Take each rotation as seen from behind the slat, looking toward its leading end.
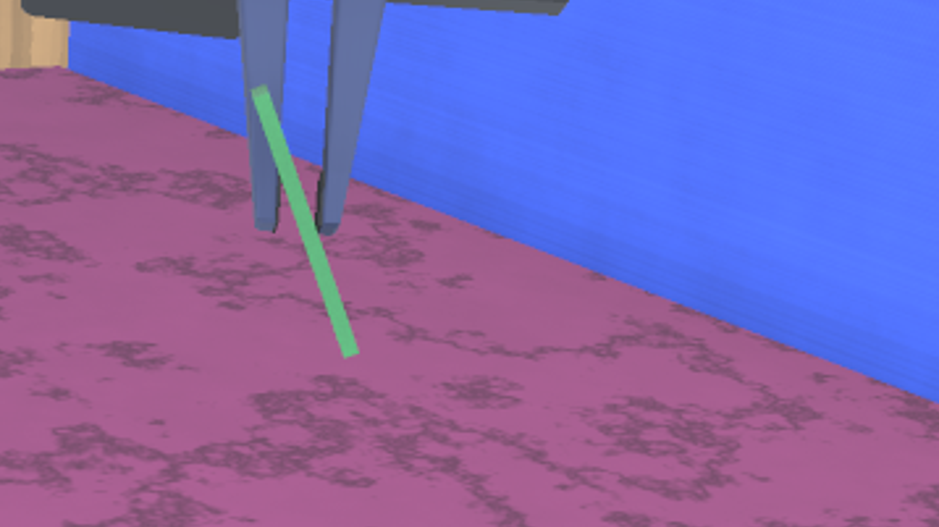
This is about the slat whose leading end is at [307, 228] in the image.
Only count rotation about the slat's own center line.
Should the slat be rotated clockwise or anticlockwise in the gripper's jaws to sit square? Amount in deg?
anticlockwise, 24°
